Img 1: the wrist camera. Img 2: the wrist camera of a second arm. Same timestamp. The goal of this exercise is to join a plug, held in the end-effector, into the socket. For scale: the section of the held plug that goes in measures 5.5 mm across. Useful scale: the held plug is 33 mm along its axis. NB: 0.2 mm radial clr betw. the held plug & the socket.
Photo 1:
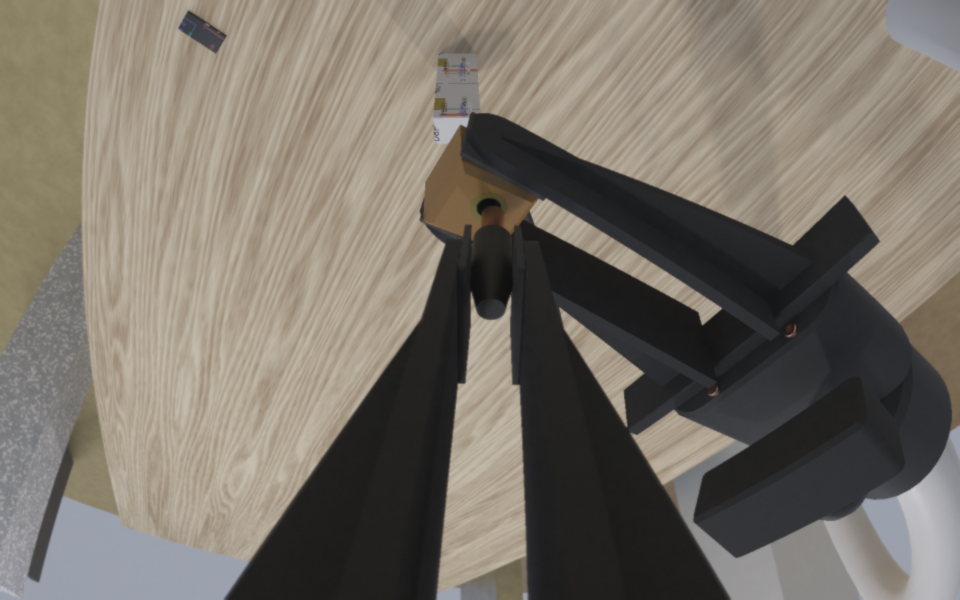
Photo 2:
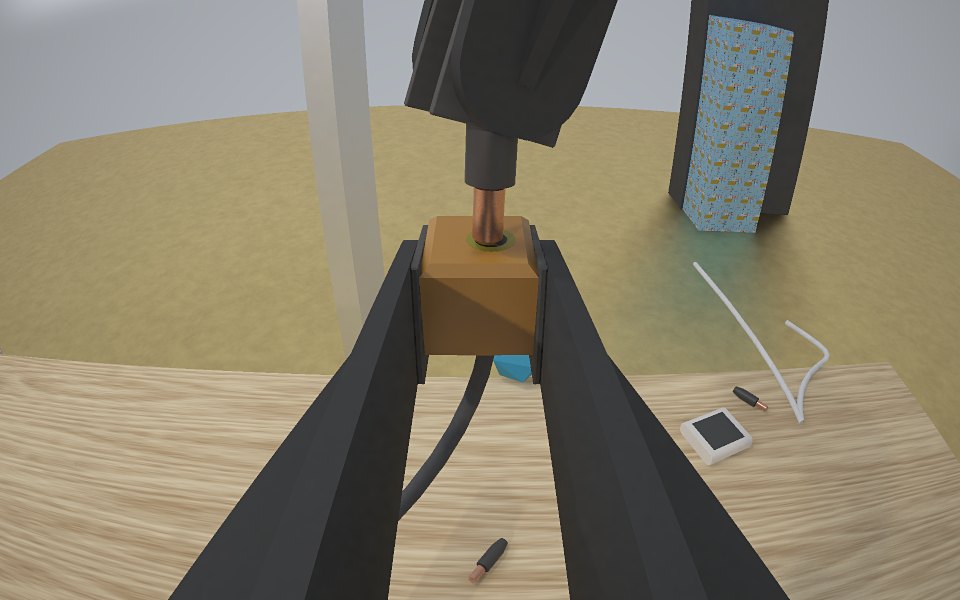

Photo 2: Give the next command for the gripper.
Swing the plug's back end 7 degrees toward the camera, pivoting on its leading end. Move the plug 0.7 mm right and 1.6 mm away from the camera. Then push it straight in.
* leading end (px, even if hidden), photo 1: x=493, y=213
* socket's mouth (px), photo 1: x=488, y=207
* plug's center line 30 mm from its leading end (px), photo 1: x=491, y=297
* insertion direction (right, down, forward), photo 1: [-0.05, -0.73, 0.68]
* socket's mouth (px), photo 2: x=490, y=239
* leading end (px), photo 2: x=487, y=241
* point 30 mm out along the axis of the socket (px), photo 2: x=492, y=75
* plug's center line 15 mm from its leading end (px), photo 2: x=490, y=159
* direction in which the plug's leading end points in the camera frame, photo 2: [-0.04, 0.88, 0.47]
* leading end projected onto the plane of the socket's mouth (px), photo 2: x=487, y=243
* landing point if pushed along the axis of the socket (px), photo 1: x=492, y=212

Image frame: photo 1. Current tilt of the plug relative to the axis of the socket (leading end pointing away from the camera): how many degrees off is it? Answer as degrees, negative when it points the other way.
+5

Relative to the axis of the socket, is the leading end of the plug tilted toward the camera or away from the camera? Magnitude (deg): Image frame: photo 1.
away, 5 degrees

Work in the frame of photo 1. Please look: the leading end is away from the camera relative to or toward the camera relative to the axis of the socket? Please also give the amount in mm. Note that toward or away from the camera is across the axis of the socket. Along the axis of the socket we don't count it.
away, 1.5 mm
